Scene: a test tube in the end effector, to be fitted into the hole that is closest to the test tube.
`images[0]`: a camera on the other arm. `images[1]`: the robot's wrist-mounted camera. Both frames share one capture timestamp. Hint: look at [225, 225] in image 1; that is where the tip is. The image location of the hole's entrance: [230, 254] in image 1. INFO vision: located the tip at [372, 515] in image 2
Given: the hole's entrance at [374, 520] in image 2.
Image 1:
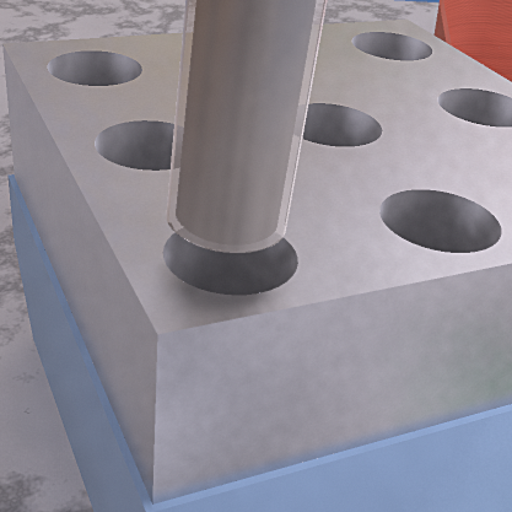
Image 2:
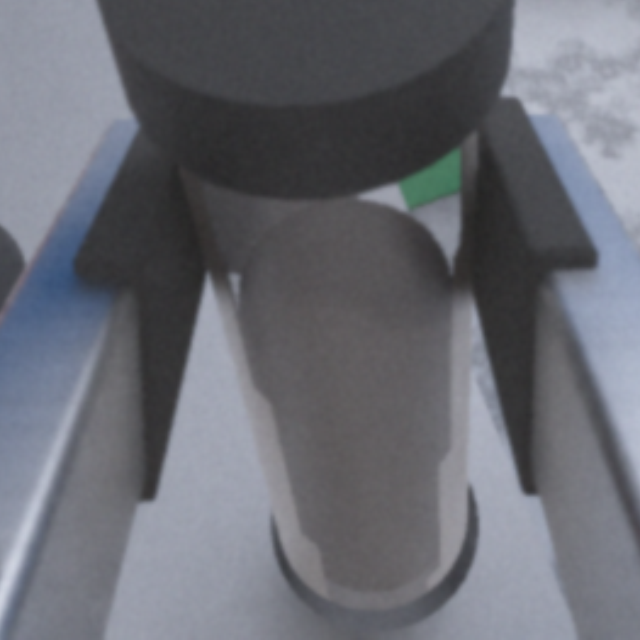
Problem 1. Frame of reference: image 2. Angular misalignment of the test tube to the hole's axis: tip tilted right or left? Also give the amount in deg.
3.8° right
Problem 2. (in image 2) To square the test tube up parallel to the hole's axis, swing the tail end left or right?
right
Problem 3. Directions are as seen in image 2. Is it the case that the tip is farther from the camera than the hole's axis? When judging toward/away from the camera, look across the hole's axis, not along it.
no
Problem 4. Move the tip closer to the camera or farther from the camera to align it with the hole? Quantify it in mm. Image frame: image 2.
1.6 mm farther
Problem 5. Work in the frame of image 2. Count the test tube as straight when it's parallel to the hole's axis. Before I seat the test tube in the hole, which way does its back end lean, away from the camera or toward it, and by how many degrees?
Away from the camera, by 2.8 degrees.
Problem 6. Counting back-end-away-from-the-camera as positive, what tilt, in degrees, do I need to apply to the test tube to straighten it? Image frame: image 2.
-2.8 degrees
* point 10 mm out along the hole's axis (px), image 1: [234, 213]
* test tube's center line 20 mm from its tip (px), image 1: [238, 132]
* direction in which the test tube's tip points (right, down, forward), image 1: [-0.13, 0.84, 0.53]
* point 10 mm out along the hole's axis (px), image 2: [376, 494]
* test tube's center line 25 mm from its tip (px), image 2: [362, 431]
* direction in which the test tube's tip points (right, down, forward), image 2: [0.05, 0.66, 0.75]
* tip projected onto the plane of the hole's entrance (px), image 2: [371, 531]
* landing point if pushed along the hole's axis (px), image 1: [223, 253]
